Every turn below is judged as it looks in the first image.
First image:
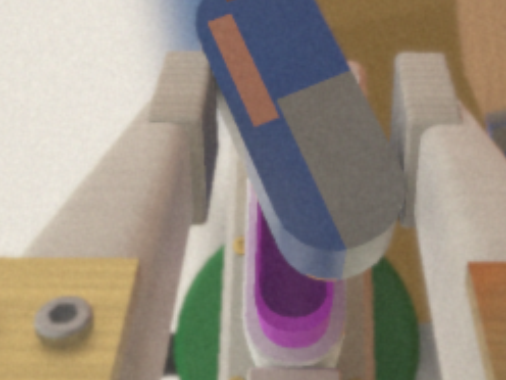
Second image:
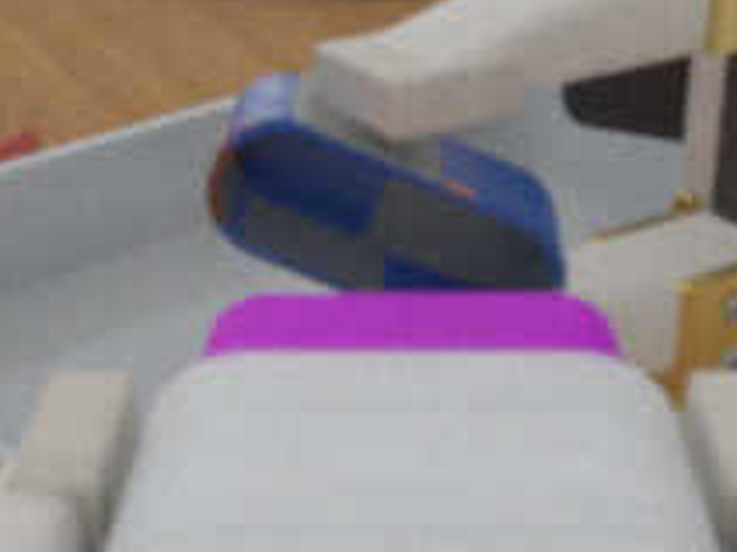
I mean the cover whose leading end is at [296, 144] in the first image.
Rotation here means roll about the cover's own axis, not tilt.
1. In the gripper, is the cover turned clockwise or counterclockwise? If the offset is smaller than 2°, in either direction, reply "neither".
Counterclockwise
